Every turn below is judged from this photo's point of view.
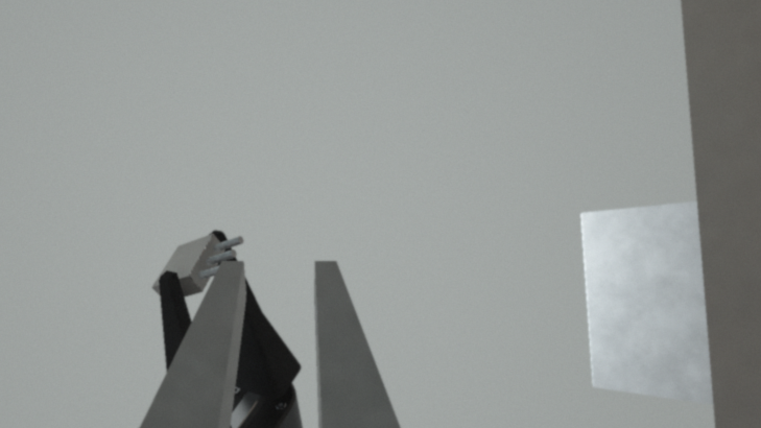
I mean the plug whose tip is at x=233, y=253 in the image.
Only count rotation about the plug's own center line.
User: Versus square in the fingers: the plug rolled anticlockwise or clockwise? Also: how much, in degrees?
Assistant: Anticlockwise, 12 degrees

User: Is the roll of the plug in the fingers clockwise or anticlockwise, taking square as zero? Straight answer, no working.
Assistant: Anticlockwise
